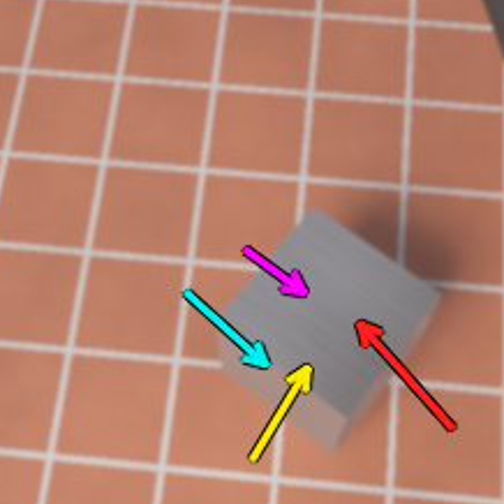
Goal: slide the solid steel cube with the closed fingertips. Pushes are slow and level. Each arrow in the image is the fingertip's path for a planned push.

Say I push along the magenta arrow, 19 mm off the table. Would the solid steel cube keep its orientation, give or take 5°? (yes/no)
no
